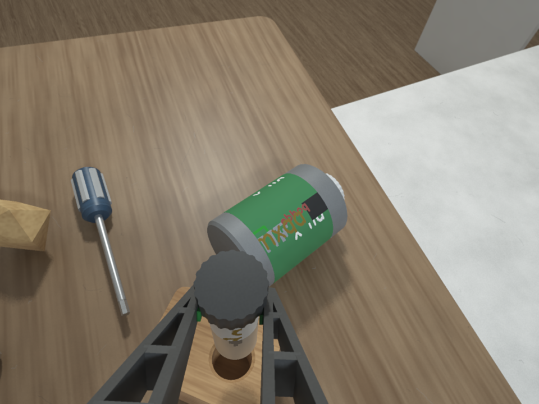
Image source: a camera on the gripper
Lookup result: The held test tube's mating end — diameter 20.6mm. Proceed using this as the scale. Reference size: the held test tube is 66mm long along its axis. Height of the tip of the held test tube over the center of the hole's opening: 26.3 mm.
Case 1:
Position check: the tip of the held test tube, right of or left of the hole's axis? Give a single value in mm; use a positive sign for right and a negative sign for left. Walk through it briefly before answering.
Leading end at (235, 337), hole at (232, 357)
Gap along the axis ≈ 26.3 mm
Pushed straight in, it lands at (234, 350)
Its miss has a component of 2.3 px right
Scale that way ≈ 1.88 px/mm
Offset = 2.3 / 1.88 = 1.2 mm
Answer: 1.2

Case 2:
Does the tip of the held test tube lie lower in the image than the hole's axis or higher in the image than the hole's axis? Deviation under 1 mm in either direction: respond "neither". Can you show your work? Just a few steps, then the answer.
Leading end at (235, 337), hole at (232, 357)
Gap along the axis ≈ 26.3 mm
Pushed straight in, it lands at (234, 350)
Its miss has a component of 7.1 px up in the image
Scale that way ≈ 1.97 px/mm
Offset = 7.1 / 1.97 = 3.6 mm
Answer: Higher

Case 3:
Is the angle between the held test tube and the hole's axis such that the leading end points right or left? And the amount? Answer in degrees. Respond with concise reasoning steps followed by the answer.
Leading end at (235, 337)
50 mm back along its center line: (232, 299)
If it were straight, that would be at (237, 302)
The difference has a component of 5.2 px left
At about 2.68 px/mm, that's 5.2 / 2.68 = 1.9 mm
Its rear end leans asin(1.9 / 50) = 2° that way, so its leading end points right
Answer: Right, 2 deg

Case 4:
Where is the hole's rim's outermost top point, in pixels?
(233, 337)

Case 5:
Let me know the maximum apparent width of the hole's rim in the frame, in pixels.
43 px

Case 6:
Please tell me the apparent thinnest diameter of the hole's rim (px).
40 px

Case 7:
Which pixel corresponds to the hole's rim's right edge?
(252, 358)

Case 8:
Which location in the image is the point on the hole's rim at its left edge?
(211, 357)

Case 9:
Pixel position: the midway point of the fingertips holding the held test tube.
(234, 290)

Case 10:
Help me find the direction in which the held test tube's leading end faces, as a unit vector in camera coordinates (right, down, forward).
[-0.06, 0.57, 0.82]

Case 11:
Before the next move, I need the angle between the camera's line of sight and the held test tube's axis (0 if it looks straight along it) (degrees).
16 deg
